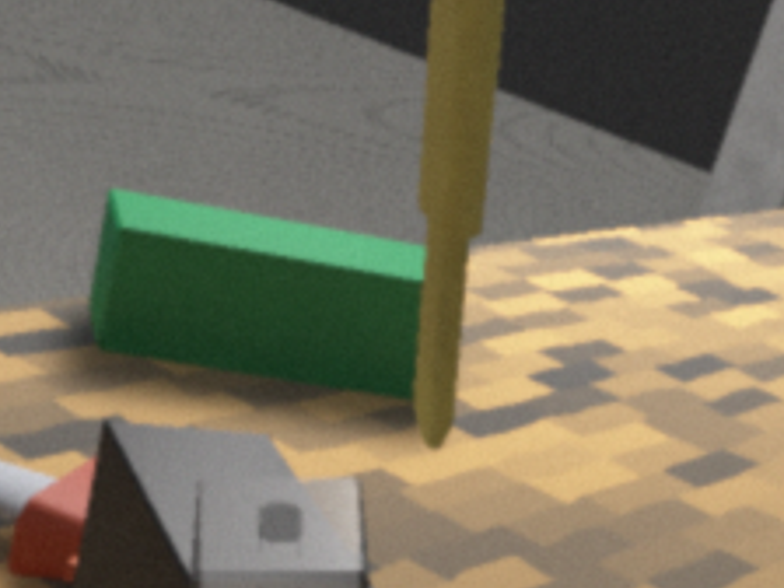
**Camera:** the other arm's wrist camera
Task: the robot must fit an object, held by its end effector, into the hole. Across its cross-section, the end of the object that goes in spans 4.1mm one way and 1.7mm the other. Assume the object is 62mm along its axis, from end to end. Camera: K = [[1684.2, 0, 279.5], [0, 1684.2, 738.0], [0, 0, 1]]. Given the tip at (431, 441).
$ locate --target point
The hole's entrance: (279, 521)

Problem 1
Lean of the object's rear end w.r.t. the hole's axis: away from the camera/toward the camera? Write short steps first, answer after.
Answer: Tip at (431, 441)
20 mm back along its center line: (457, 113)
If it were straight, that would be at (450, 107)
The difference has a component of 5.3 px toward the camera
At about 4.99 px/mm, that's 5.3 / 4.99 = 1.1 mm
Its rear end leans asin(1.1 / 20) = 3° that way, so its tip points away from the camera
So: Toward

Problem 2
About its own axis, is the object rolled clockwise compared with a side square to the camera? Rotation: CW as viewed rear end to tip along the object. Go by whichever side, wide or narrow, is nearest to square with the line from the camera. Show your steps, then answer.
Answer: Across its tip, its midline runs from (424, 442) to (438, 440)
Square to the camera, that would run from (424, 440) to (438, 441)
So it's rolled about 20° counterclockwise
So: No

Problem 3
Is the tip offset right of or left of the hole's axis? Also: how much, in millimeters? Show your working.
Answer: Tip at (431, 441), hole at (279, 521)
Gap along the axis ≈ 0.2 mm
Pushed straight in, it lands at (431, 444)
Its miss has a component of 148.6 px right
Scale that way ≈ 16.81 px/mm
Offset = 148.6 / 16.81 = 8.8 mm
So: Right, 8.8 mm

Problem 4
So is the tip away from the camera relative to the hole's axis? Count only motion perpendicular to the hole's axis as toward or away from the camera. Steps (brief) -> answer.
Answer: Tip at (431, 441), hole at (279, 521)
Gap along the axis ≈ 0.2 mm
Pushed straight in, it lands at (431, 444)
Its miss has a component of 80.7 px away from the camera
Scale that way ≈ 7.58 px/mm
Offset = 80.7 / 7.58 = 10.6 mm
So: Yes

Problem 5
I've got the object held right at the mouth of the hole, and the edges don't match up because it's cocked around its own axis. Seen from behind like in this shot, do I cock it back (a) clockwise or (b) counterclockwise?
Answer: a

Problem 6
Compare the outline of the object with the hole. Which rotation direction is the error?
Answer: Counterclockwise
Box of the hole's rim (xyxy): [259, 503, 300, 541]
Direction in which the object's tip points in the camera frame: [-0.02, 0.78, 0.62]
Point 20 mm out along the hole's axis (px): (279, 167)
